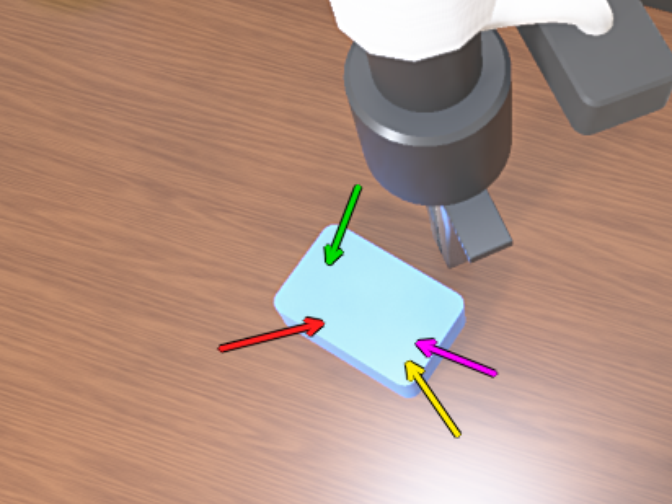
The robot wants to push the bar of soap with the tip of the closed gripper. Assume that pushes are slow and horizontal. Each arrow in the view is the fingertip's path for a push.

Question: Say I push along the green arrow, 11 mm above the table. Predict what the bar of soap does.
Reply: It slides, and turns counterclockwise by about 25° (seen from above).
